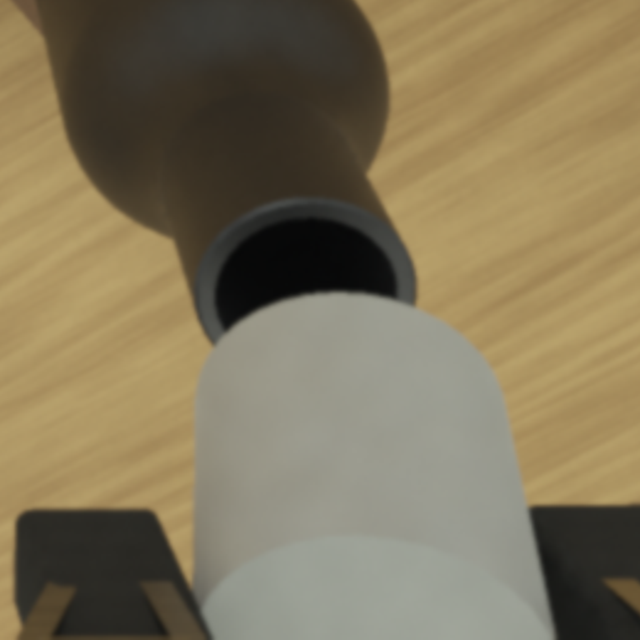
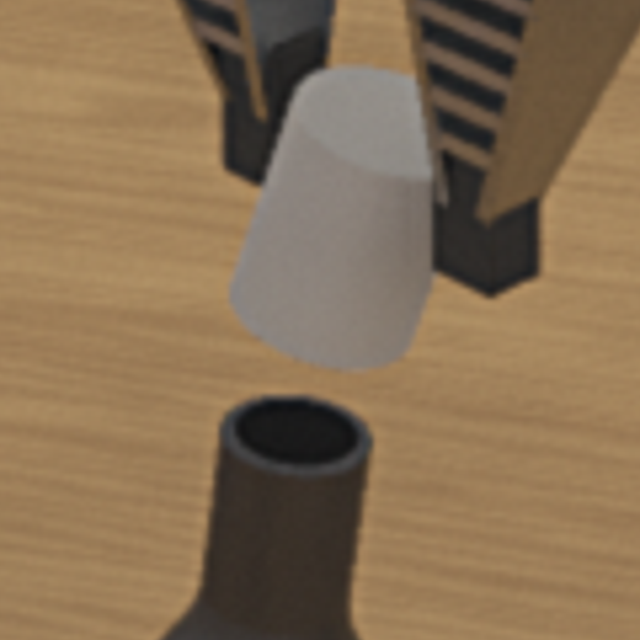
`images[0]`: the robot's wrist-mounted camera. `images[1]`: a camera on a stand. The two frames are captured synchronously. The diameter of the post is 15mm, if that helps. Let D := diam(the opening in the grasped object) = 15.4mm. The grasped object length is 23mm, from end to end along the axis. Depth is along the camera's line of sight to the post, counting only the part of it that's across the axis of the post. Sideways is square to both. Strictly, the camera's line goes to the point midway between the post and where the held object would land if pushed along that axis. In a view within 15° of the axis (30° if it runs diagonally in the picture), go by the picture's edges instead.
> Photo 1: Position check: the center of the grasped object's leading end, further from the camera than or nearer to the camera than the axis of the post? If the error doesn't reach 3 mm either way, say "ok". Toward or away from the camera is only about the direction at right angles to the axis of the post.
ok

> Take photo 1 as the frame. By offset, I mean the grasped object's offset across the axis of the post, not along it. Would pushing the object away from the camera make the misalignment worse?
Yes

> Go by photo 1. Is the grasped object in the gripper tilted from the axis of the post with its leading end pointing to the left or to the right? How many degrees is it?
10° right

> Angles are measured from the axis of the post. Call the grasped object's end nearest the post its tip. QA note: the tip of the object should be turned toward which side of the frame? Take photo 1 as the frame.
Left

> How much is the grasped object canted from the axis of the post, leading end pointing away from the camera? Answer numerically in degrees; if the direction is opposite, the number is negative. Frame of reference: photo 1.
-1
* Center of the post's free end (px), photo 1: (305, 295)
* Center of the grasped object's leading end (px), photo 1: (346, 410)
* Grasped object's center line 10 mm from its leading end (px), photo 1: (356, 514)
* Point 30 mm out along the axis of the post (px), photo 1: (417, 561)
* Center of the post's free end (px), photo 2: (296, 432)
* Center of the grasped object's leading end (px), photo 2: (320, 314)
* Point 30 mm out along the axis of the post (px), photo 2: (332, 167)
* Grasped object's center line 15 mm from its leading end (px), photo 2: (364, 189)
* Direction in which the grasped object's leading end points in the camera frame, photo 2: [-0.16, 0.75, 0.65]
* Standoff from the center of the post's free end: 13.2 mm
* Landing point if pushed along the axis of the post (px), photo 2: (304, 429)
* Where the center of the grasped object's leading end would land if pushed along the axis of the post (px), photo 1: (303, 307)

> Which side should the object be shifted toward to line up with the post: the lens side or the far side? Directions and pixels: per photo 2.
the lens side

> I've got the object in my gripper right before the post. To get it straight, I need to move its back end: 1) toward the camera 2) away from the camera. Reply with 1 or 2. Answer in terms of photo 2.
2

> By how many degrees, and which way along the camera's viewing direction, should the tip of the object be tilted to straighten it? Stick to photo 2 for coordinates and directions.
2° toward the camera
